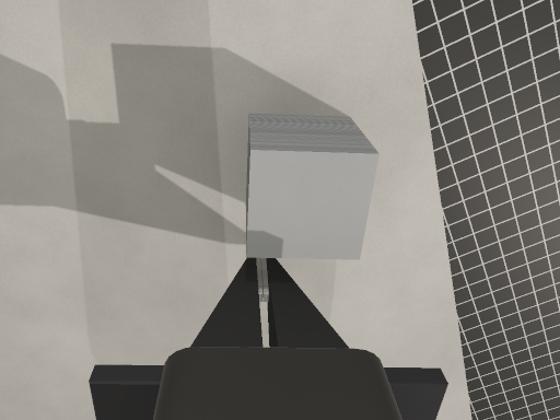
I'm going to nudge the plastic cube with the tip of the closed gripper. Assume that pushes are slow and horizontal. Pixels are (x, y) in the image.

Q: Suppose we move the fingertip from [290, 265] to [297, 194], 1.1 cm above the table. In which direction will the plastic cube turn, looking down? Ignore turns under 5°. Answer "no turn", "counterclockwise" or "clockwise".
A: no turn
